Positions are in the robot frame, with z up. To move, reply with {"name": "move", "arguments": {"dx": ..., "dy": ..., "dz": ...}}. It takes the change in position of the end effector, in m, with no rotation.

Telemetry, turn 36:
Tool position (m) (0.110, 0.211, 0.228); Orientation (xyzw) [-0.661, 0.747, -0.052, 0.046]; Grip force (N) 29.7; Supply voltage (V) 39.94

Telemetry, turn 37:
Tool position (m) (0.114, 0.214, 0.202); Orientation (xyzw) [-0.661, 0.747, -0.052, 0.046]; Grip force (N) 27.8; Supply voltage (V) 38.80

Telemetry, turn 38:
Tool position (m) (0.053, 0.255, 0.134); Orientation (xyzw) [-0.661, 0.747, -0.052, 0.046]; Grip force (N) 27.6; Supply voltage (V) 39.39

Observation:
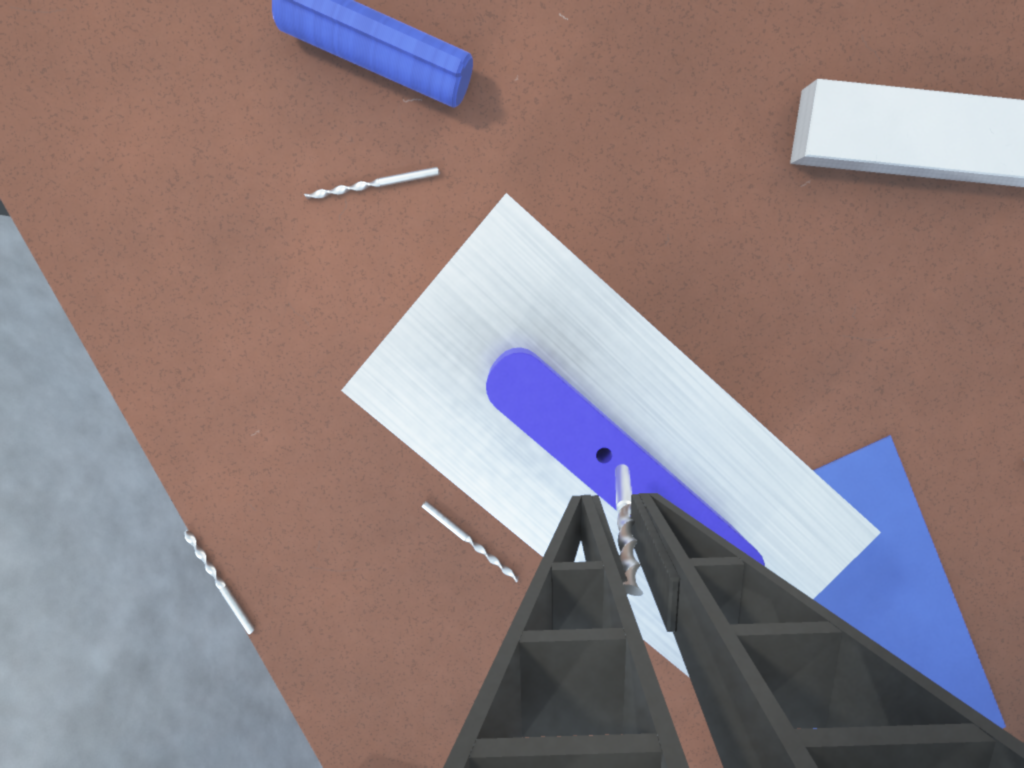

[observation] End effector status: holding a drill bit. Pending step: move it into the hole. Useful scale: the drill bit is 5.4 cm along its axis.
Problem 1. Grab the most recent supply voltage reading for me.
39.39 V
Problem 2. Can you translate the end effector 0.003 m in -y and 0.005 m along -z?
{"name": "move", "arguments": {"dx": 0.000, "dy": -0.003, "dz": -0.005}}
